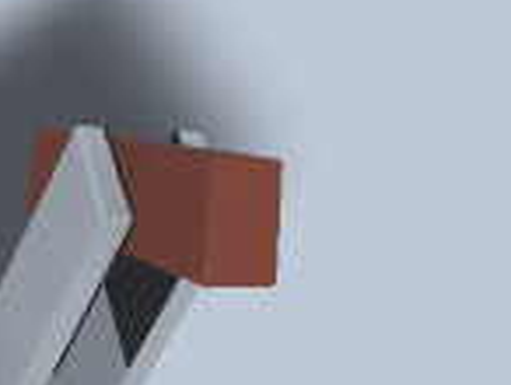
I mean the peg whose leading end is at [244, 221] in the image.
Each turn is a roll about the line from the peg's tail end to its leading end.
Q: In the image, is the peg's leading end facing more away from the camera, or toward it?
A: Toward
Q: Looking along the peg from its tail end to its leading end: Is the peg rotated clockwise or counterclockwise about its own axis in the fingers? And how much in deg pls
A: 0 degrees
